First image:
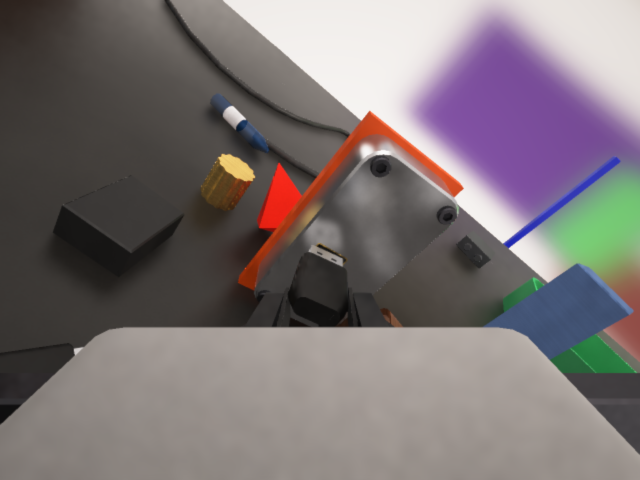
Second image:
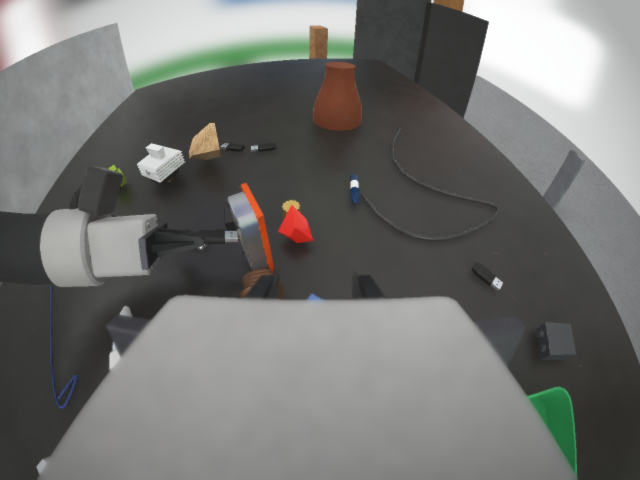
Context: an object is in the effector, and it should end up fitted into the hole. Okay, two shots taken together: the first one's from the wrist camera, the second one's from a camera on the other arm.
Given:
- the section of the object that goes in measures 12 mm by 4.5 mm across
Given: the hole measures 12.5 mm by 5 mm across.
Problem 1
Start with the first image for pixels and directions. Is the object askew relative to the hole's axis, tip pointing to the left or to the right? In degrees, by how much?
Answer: right, 3.3°
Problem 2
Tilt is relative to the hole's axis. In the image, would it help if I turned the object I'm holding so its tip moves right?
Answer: No
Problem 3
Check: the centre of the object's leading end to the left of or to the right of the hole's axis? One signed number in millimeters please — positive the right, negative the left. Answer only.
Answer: -2
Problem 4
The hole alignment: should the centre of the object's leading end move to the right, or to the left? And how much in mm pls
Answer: right, 2 mm
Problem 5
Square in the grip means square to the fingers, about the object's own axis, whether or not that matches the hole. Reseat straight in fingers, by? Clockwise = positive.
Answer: -25.2°
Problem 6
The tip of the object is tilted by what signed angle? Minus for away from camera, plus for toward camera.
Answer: -19.4°
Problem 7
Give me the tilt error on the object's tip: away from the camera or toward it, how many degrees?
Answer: Away from the camera, 19.4°
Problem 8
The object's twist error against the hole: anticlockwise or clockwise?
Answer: The twist error is anticlockwise.
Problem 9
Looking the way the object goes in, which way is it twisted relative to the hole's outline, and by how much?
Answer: Counterclockwise, 11.5°
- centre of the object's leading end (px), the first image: (324, 256)
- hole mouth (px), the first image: (329, 256)
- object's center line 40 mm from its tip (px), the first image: (316, 310)
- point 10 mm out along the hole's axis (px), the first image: (330, 274)
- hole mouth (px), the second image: (240, 237)
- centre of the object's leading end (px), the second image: (237, 236)
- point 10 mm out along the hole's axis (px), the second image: (230, 241)
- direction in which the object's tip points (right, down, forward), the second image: [0.94, -0.02, 0.33]
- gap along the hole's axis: 2 mm
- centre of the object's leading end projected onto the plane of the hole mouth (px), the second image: (239, 235)
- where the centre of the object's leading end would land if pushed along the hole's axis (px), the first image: (324, 253)
